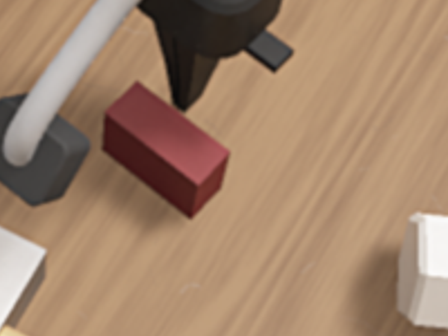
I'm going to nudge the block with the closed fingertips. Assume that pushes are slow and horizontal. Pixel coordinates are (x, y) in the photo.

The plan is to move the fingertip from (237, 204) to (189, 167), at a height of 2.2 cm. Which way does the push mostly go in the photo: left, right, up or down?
left

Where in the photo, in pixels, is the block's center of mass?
(164, 150)

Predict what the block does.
It slides along with almost no turn.
